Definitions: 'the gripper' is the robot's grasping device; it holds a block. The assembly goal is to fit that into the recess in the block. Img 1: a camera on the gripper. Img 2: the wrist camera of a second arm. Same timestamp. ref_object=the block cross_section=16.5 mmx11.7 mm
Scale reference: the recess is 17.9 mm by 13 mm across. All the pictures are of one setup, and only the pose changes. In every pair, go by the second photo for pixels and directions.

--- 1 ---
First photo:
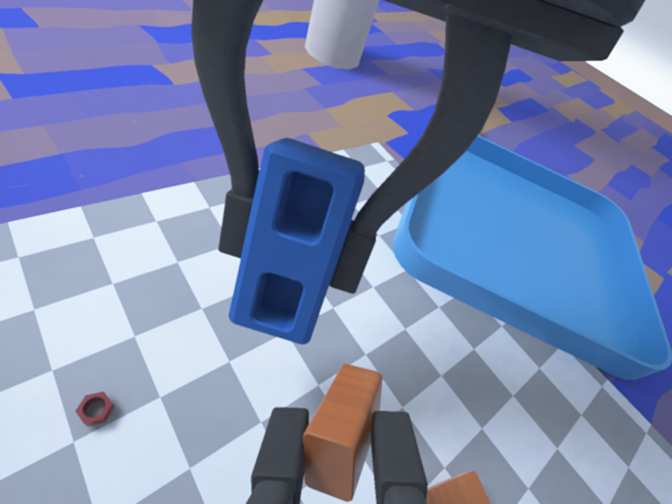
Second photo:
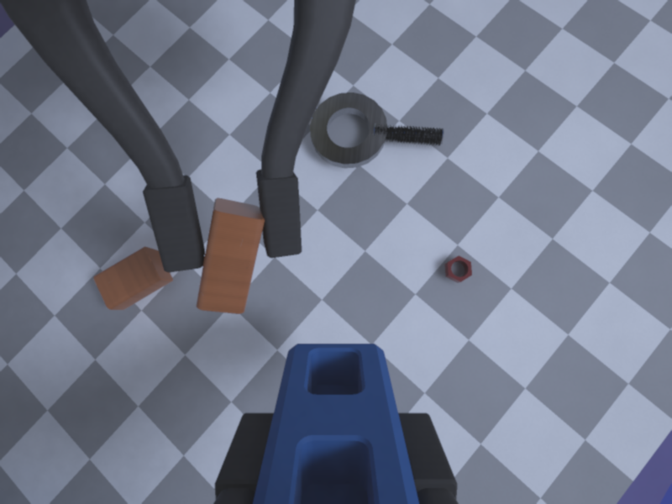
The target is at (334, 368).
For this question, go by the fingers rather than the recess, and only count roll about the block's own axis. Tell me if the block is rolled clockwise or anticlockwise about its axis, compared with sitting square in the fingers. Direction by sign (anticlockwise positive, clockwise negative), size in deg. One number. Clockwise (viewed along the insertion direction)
-0.2
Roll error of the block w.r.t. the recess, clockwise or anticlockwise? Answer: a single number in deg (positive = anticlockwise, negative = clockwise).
16.5
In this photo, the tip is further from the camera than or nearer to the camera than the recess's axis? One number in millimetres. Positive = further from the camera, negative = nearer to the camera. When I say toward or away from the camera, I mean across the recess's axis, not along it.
14.6
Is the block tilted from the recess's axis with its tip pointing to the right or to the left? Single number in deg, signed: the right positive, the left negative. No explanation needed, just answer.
-15.2
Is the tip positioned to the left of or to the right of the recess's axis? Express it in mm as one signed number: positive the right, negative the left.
-28.0

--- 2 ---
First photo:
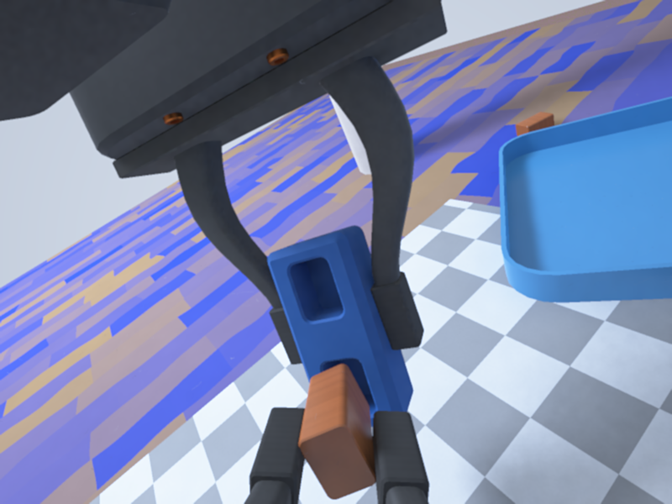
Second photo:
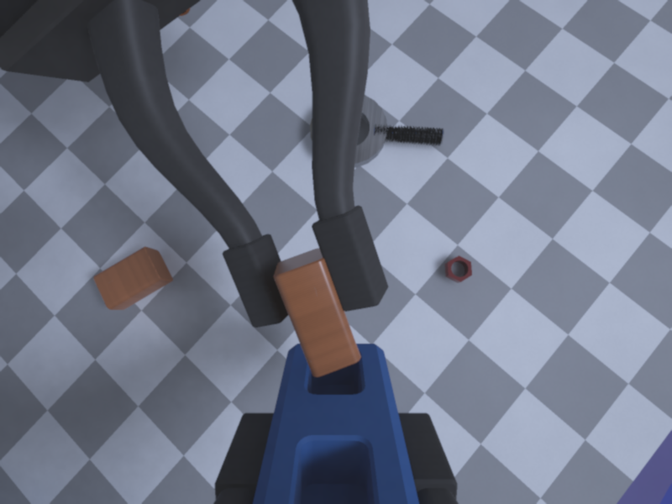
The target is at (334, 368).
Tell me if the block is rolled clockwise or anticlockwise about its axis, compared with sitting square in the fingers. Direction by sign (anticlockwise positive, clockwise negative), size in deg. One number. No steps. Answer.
27.7
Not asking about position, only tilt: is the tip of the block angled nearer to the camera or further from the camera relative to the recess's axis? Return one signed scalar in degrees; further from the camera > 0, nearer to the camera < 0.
-6.0
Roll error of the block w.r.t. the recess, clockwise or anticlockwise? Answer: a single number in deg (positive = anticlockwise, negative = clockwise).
7.3
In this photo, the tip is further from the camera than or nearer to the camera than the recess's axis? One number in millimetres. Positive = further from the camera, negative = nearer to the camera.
-1.8
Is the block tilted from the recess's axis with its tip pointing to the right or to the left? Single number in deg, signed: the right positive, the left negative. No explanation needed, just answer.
19.2
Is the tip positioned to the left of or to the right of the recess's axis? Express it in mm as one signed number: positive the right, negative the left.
-0.1

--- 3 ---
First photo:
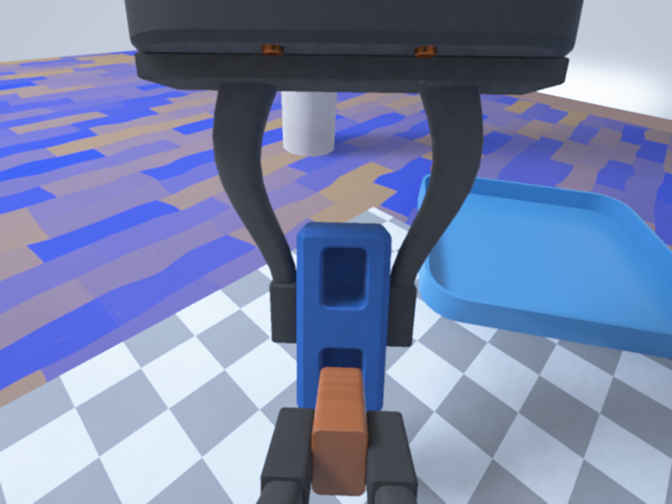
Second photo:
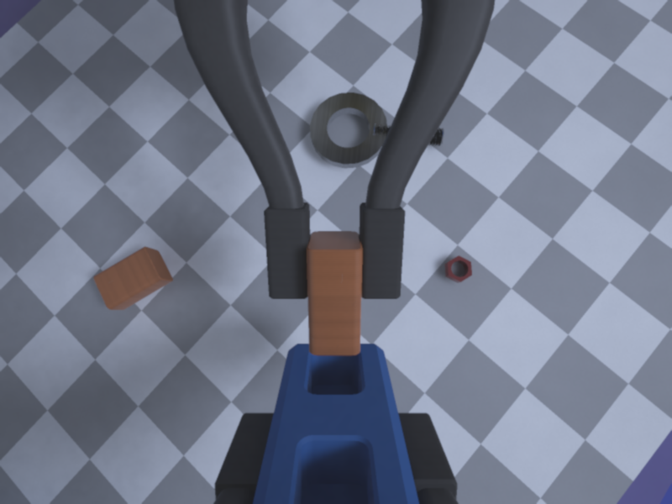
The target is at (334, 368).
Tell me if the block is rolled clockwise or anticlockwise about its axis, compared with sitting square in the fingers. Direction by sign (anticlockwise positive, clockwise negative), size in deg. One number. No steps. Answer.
0.0
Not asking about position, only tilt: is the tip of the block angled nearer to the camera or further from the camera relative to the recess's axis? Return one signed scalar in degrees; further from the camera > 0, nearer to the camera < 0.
0.0
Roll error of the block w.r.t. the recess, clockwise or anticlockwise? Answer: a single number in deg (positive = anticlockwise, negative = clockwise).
0.0
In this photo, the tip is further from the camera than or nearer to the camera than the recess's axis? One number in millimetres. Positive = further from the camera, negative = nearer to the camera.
0.0
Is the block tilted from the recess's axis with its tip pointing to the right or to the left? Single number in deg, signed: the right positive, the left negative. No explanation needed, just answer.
0.0
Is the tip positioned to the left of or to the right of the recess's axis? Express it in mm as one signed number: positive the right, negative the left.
0.0

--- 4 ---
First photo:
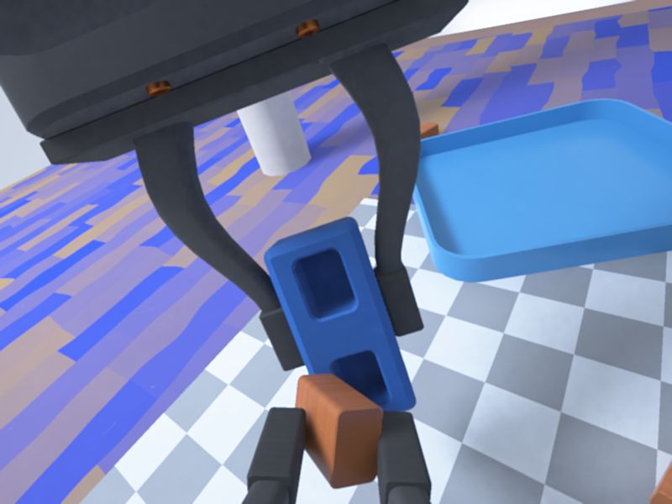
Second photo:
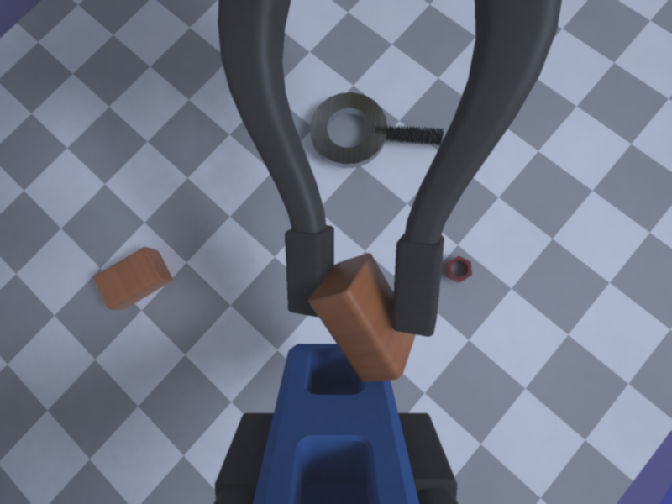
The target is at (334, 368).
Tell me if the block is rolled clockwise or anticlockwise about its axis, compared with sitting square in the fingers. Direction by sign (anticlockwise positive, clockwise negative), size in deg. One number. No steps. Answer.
-4.7
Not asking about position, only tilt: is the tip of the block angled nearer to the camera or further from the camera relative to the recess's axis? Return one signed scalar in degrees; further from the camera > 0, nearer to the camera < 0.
4.9
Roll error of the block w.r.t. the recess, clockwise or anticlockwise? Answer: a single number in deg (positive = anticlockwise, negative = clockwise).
-28.2
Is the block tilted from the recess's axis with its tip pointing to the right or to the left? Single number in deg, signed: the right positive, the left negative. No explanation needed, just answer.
29.6
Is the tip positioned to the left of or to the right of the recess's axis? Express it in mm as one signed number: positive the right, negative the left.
13.7

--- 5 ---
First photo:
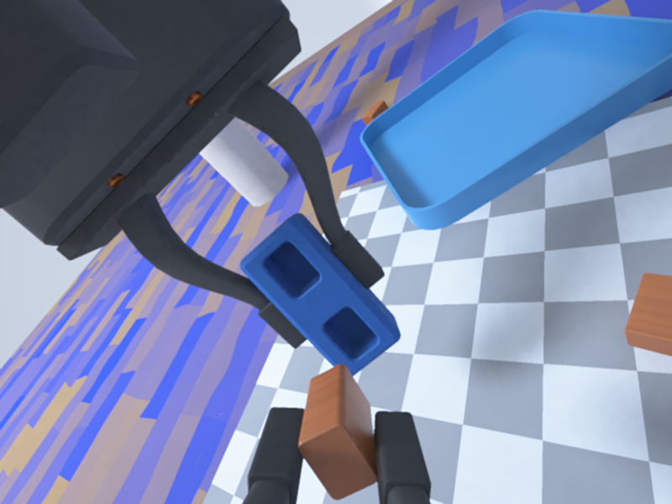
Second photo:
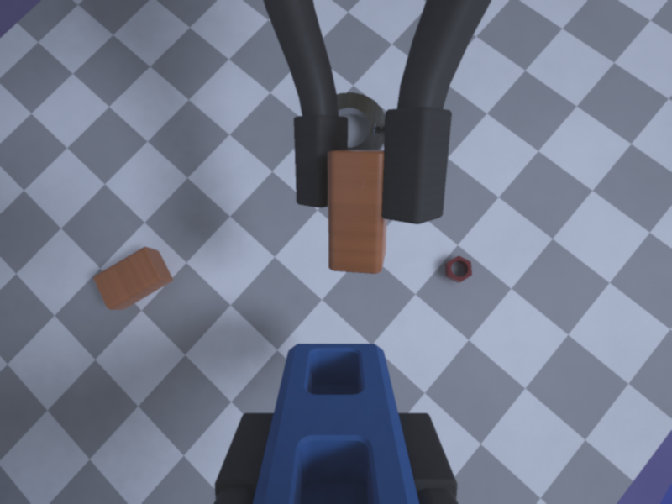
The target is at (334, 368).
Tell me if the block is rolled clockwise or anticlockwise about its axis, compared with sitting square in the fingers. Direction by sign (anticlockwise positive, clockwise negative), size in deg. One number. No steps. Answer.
31.5
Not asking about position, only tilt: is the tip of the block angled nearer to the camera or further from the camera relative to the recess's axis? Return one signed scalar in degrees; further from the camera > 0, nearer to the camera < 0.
0.0
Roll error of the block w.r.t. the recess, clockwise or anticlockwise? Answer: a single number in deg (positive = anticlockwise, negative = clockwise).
-11.1
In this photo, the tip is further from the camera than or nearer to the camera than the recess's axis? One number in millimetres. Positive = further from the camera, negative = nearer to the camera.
1.8
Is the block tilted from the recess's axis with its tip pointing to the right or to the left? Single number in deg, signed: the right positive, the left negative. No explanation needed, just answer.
0.0
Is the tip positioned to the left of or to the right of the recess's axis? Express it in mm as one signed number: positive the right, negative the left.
5.6
